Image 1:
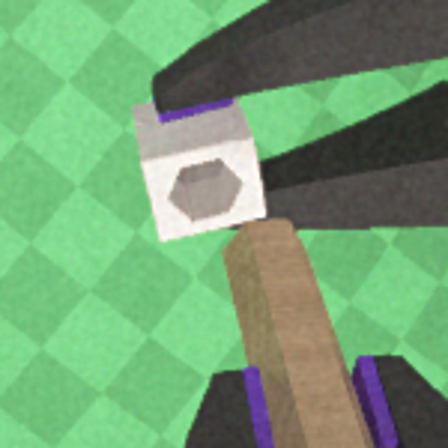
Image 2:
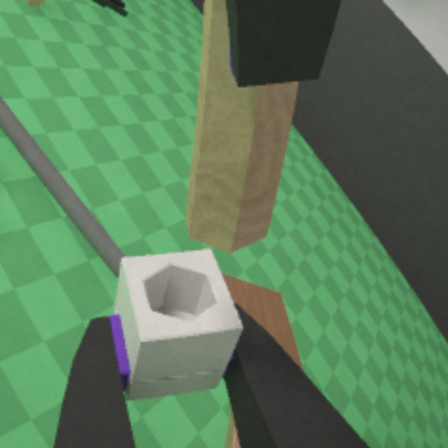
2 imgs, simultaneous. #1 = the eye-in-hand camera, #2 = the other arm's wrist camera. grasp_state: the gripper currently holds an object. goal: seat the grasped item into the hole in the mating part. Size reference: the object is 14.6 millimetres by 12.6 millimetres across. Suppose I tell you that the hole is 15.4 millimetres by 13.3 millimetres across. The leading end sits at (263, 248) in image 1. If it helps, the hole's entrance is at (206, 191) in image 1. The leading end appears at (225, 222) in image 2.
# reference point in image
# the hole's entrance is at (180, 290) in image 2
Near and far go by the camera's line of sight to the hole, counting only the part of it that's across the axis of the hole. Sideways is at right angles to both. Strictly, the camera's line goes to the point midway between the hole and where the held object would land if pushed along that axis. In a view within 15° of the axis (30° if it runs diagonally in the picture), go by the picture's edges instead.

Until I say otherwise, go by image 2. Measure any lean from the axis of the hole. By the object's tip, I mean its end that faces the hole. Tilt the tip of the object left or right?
Left
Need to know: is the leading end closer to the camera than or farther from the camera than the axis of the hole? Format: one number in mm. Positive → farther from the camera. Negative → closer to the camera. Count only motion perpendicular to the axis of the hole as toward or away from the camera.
-5
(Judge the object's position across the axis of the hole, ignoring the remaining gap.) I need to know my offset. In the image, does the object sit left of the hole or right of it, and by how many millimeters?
Right of it, 5 mm
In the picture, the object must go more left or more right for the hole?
More left
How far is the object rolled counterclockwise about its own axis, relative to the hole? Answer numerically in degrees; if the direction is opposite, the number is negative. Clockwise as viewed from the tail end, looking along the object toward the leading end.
-13
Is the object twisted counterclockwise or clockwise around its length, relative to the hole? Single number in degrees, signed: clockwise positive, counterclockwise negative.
13
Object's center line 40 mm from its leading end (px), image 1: (315, 429)
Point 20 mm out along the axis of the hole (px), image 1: (223, 252)
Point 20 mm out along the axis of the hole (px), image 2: (197, 216)
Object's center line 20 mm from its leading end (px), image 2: (242, 115)
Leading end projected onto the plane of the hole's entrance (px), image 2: (198, 315)
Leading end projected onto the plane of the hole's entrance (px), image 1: (237, 174)
